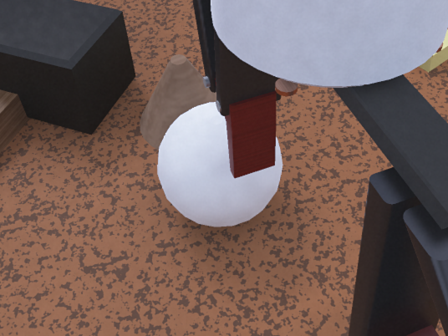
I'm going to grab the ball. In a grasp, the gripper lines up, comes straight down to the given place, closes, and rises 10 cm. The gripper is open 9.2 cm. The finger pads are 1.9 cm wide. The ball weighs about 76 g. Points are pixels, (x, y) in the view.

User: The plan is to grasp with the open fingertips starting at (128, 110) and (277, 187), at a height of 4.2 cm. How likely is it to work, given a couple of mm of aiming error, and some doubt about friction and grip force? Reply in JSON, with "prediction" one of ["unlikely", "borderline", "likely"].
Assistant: {"prediction": "borderline"}
